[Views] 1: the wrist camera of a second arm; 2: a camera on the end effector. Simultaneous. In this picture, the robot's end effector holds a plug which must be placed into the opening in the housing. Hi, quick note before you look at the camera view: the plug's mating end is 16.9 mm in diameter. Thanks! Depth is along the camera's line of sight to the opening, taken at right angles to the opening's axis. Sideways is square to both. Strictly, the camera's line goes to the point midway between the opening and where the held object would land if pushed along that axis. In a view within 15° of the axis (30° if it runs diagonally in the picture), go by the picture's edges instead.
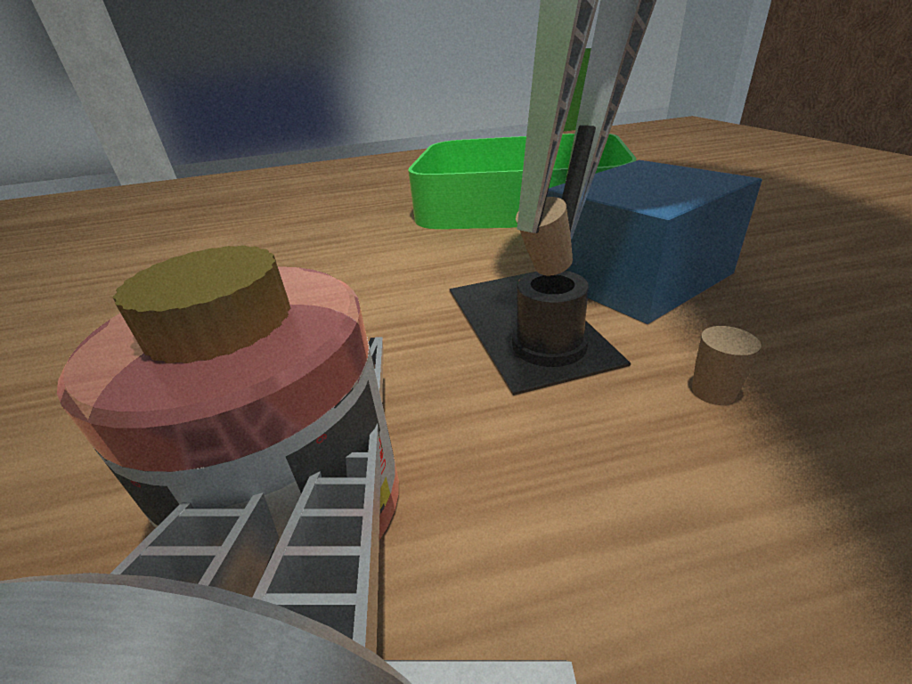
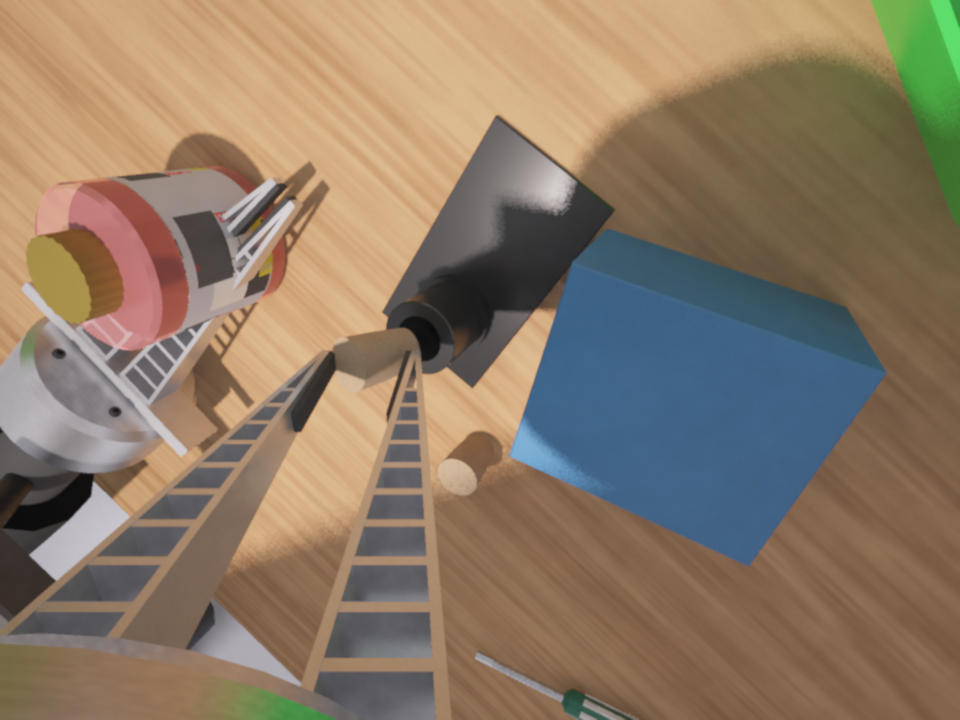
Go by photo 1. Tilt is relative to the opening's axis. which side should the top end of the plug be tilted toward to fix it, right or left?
right
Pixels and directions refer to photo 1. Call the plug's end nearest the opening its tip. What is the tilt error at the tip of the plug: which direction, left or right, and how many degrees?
Right, 13°
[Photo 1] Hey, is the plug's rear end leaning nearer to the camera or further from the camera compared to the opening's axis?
Nearer
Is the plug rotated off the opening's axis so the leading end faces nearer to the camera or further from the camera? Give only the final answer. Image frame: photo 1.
Further
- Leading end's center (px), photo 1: [553, 262]
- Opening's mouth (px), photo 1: [552, 284]
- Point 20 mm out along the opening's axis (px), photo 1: [555, 236]
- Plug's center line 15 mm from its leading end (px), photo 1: [545, 231]
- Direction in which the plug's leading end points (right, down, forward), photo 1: [0.35, 0.65, 0.68]
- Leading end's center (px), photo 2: [405, 348]
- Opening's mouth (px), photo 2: [418, 339]
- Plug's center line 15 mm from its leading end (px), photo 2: [370, 358]
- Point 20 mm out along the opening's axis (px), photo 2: [389, 360]
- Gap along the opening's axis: 9.3 mm
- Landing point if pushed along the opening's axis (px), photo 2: [418, 339]
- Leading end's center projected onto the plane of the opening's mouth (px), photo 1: [552, 284]
